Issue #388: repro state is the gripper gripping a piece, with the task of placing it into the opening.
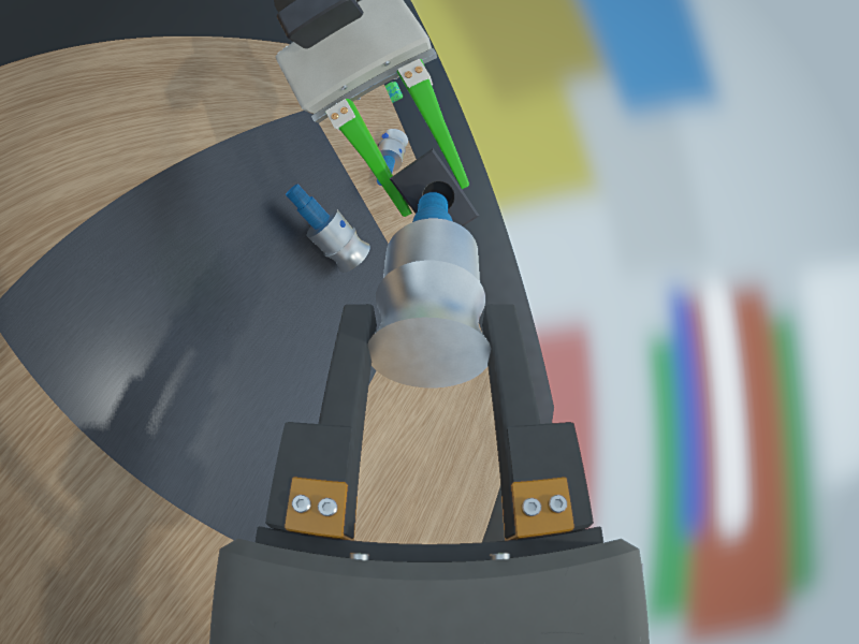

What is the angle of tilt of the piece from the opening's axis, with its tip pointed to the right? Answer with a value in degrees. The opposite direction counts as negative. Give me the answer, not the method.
0

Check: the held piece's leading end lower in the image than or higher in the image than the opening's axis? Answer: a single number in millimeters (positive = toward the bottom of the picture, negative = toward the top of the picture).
4

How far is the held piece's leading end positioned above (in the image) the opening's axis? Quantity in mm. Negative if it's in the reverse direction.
-4

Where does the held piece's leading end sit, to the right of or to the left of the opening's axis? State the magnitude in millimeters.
4 mm left

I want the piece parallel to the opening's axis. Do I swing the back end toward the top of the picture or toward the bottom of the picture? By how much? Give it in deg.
21 deg up

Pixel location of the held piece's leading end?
(433, 204)

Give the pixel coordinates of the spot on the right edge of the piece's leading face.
(446, 204)

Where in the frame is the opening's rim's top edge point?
(438, 181)

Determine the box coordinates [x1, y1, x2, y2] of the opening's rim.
[422, 181, 454, 212]

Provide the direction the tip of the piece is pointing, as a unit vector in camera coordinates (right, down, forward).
[0.02, -0.77, 0.64]

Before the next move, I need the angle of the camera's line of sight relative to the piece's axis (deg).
30

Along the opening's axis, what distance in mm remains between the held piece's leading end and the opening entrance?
Unclear from nearly end-on: roughly 0 to 17 mm. A side view would help.

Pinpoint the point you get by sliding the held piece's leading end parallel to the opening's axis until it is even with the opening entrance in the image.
(433, 201)

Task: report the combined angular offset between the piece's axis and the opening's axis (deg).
21
